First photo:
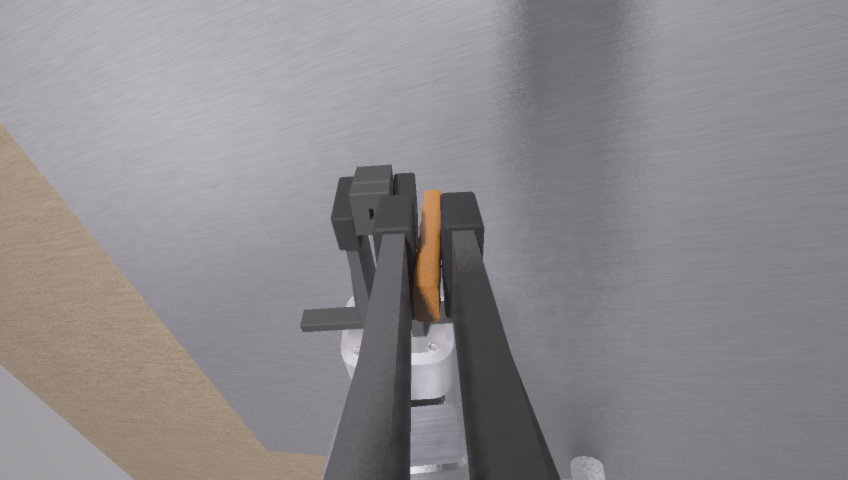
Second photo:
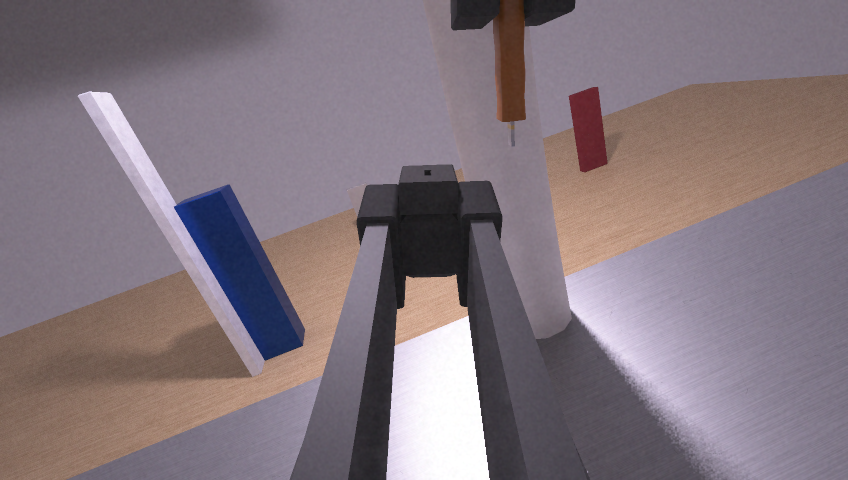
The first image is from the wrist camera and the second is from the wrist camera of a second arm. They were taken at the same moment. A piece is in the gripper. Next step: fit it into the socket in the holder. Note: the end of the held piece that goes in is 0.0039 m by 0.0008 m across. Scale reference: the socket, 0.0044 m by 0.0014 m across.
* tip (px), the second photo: (511, 145)
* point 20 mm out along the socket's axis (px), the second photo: (424, 77)
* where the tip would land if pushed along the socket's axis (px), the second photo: (510, 162)
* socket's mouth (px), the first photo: (371, 215)
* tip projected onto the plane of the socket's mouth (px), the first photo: (433, 191)
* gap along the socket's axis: 4.1 mm
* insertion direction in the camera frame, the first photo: [-0.03, -0.55, 0.83]
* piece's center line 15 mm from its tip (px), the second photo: (509, 78)
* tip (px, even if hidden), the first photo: (434, 197)
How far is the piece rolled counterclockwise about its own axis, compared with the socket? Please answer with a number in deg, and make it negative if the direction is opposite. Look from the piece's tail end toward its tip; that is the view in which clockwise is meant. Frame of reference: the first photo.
-1
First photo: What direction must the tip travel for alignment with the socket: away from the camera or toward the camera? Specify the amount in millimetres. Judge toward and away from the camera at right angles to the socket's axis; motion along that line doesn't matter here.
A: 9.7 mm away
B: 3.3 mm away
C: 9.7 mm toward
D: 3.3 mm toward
A
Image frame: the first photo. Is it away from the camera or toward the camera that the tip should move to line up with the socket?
away
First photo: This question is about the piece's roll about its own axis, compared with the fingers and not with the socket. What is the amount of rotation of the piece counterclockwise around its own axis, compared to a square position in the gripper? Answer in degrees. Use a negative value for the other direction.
0
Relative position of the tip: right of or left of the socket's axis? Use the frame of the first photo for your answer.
right
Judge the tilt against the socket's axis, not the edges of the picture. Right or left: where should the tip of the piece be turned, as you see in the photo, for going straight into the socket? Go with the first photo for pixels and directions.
left
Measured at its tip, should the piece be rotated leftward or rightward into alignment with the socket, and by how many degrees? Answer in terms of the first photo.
Leftward, 5°
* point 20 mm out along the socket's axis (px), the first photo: (365, 250)
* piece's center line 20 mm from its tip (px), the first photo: (431, 230)
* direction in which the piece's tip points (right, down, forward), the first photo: [0.05, -0.53, 0.85]
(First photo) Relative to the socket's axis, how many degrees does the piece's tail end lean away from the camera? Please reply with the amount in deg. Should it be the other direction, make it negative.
-1
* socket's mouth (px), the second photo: (427, 172)
